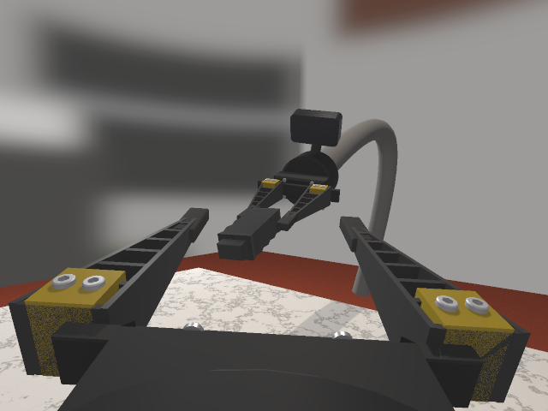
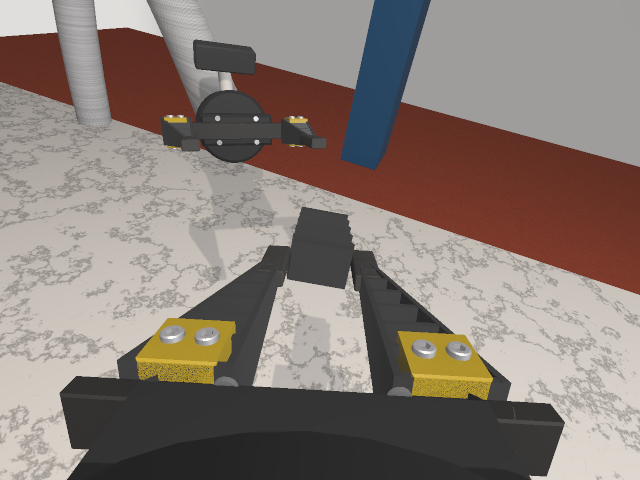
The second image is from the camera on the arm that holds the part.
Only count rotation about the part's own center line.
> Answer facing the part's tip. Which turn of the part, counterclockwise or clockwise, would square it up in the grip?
Clockwise
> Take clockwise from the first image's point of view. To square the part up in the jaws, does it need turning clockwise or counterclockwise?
Clockwise
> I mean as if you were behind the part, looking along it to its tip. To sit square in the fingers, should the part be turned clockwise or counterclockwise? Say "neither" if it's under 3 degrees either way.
Counterclockwise
